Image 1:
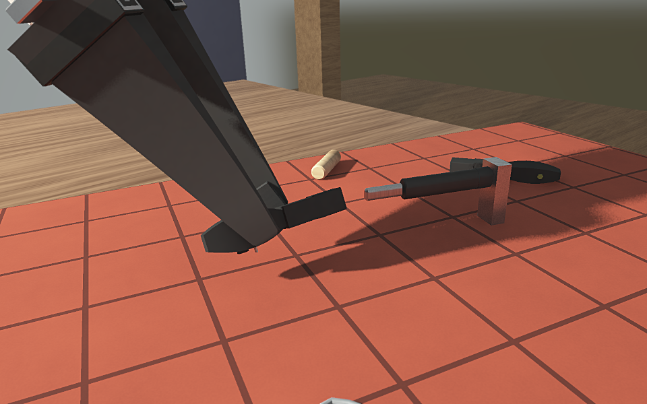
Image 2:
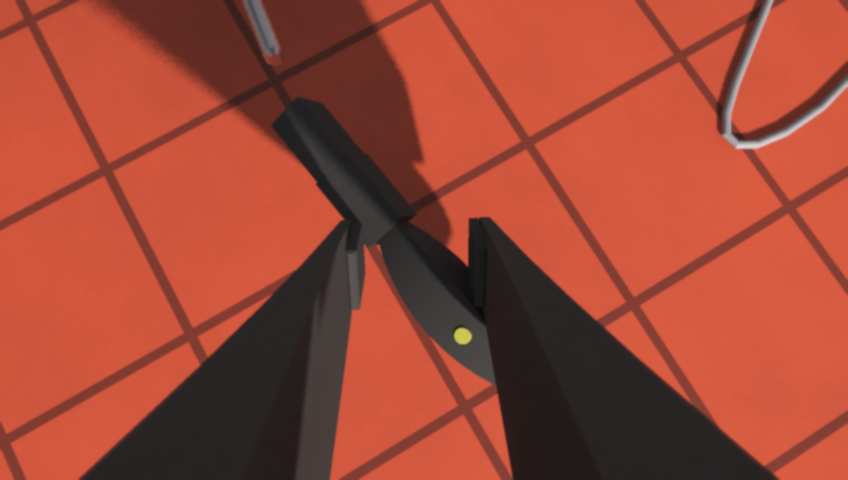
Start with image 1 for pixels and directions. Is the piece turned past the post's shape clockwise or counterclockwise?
counterclockwise

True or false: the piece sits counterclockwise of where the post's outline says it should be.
True.

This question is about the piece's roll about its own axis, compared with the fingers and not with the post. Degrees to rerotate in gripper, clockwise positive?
+22.8°

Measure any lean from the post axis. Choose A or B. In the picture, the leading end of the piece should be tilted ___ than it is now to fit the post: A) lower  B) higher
A

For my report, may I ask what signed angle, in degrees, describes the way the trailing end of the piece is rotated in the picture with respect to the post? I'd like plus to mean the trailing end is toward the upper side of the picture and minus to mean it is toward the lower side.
-8.7°

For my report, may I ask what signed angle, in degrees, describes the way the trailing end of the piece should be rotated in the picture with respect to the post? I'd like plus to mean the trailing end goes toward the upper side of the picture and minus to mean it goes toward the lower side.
+8.7°

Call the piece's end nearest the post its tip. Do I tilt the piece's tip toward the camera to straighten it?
Yes.
